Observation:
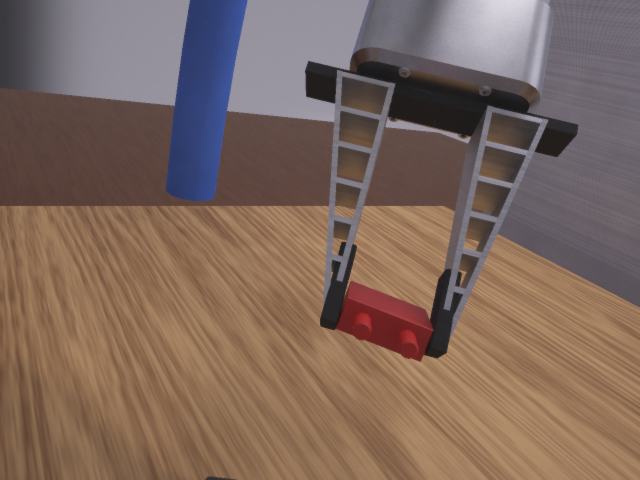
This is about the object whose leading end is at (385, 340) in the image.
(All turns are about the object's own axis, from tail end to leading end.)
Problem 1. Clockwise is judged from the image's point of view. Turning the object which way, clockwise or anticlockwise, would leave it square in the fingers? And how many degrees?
7° anticlockwise
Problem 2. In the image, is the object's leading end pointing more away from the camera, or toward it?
Toward
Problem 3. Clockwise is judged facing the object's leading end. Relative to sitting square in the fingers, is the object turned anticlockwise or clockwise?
Clockwise
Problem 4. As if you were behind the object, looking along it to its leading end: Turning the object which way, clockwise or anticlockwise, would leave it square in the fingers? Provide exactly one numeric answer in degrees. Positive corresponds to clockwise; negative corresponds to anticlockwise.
7
